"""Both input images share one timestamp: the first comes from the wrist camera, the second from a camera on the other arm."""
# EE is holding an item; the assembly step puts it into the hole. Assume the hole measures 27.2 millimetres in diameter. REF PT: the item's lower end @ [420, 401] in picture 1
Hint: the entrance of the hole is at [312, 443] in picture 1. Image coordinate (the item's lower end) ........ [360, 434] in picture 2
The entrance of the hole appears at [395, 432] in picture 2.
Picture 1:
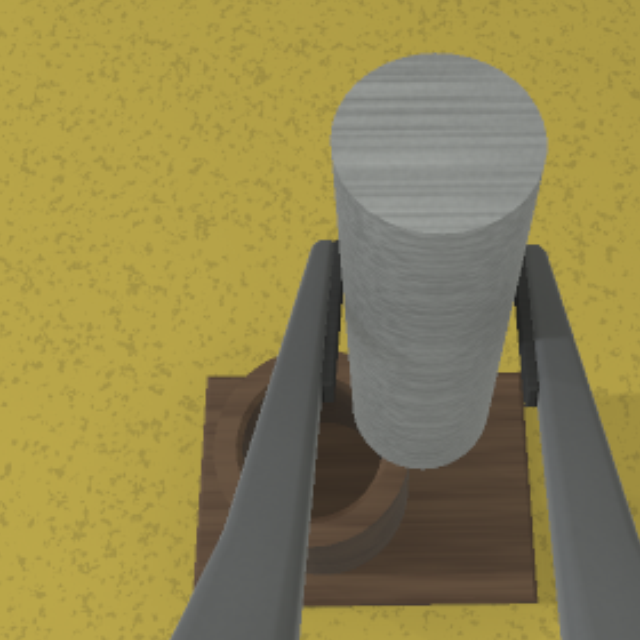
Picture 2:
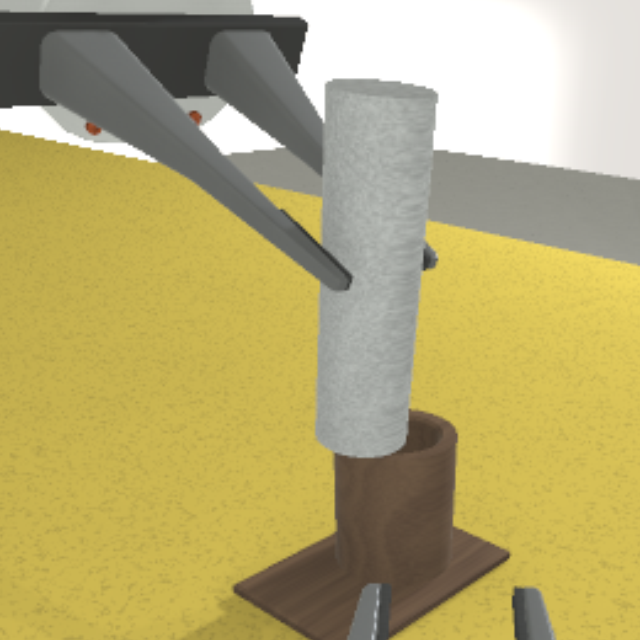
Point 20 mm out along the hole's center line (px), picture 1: [304, 417]
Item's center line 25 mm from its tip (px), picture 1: [424, 349]
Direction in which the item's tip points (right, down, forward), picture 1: [0.00, 0.54, 0.84]
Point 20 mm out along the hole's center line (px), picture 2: [396, 370]
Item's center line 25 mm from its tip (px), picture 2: [366, 352]
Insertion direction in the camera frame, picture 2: [-0.02, 0.87, 0.50]
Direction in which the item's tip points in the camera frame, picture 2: [-0.09, 0.83, 0.55]
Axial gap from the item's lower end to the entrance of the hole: 8.0 mm
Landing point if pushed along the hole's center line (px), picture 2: [361, 460]
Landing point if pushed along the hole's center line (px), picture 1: [419, 412]
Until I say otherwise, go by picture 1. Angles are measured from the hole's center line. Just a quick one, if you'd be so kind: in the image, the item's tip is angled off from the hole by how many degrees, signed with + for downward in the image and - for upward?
+5°
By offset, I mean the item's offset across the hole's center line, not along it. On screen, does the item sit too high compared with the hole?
Yes
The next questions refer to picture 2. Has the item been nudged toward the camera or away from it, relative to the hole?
Toward it
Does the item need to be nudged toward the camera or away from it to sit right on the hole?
Away from it
